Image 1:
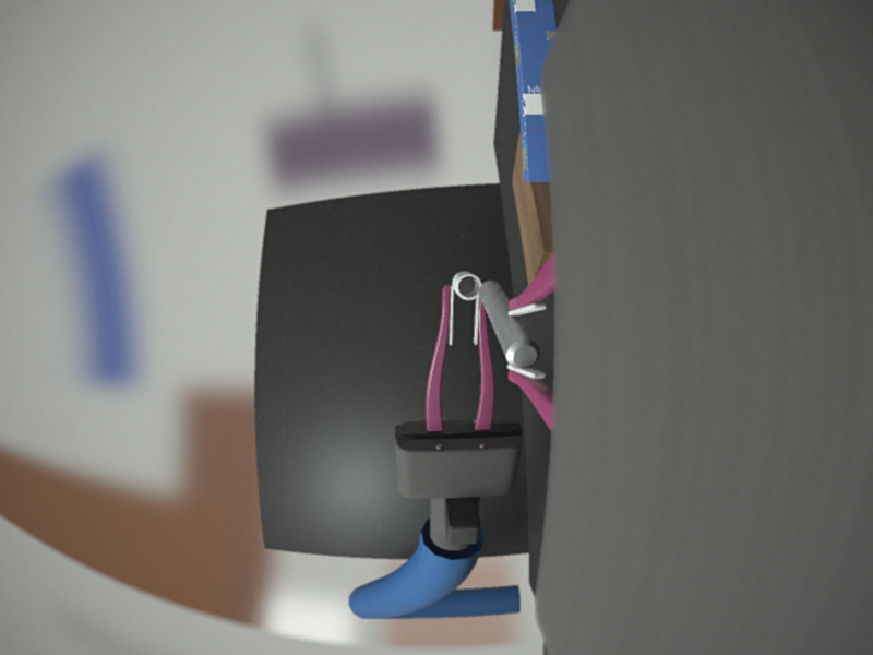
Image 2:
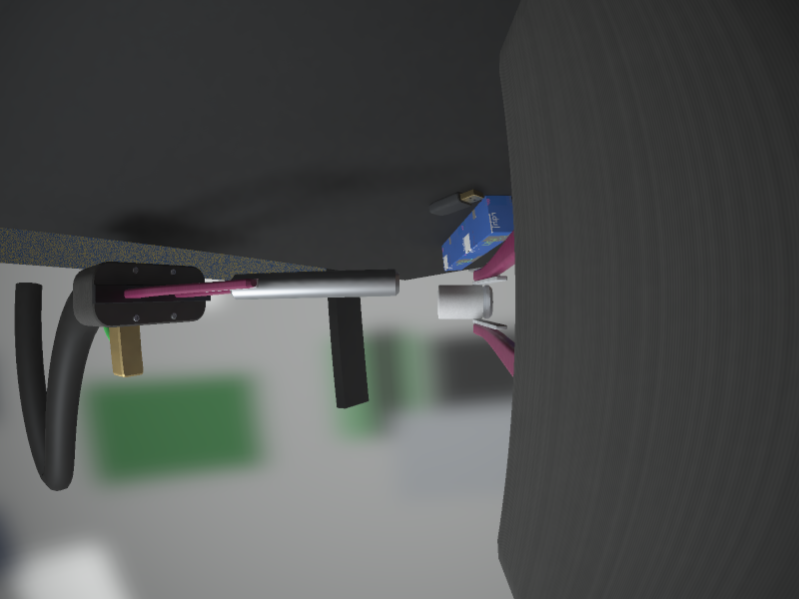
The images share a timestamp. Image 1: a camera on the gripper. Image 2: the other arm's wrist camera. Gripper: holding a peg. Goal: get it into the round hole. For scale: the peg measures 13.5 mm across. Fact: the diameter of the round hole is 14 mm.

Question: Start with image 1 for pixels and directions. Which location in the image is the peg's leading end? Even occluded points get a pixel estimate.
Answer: (489, 290)
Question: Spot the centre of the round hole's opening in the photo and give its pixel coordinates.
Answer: (469, 286)
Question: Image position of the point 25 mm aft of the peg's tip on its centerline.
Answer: (497, 304)
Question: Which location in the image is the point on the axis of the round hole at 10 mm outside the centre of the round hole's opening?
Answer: (471, 288)
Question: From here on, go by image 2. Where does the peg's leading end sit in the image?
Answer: (399, 282)
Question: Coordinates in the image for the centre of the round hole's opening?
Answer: (438, 302)
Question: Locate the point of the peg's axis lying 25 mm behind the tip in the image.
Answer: (349, 283)
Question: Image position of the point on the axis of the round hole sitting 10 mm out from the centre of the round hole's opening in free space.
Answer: (418, 301)
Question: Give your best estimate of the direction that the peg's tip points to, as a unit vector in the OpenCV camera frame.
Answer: [1.00, -0.02, 0.04]
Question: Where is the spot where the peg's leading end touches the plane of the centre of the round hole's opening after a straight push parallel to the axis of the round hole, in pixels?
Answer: (438, 282)
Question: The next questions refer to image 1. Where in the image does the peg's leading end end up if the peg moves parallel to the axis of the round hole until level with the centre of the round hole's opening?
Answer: (484, 287)
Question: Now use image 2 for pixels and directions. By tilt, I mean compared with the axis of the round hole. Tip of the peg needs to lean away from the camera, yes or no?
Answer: No
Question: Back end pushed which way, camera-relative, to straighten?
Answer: Away from the camera.
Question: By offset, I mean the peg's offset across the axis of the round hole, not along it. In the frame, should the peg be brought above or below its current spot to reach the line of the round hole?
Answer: Below
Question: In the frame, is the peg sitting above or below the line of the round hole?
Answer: Above
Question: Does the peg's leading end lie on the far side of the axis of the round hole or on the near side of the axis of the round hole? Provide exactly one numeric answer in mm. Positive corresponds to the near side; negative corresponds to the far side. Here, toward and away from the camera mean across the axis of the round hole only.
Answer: 0.1
